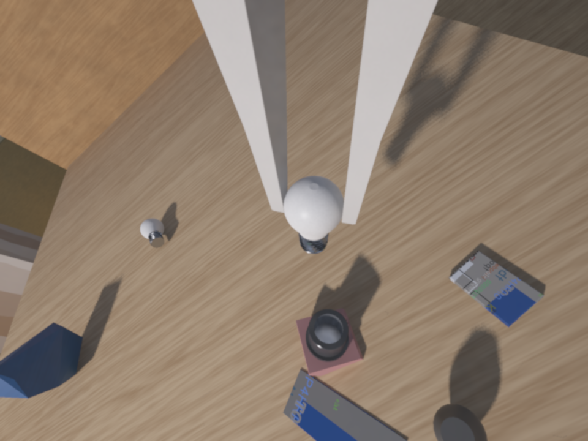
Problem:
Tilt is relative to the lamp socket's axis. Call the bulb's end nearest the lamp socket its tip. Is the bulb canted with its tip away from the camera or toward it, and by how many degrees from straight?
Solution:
Tip away from the camera, 6°
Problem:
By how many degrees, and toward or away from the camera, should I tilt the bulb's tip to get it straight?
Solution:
6 degrees, toward the camera.
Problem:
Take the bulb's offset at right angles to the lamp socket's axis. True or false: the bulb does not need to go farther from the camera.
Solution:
True
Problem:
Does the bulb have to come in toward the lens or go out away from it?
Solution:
in
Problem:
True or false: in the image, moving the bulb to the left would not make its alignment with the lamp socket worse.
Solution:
False
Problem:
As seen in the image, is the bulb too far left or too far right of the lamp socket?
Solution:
Too far left
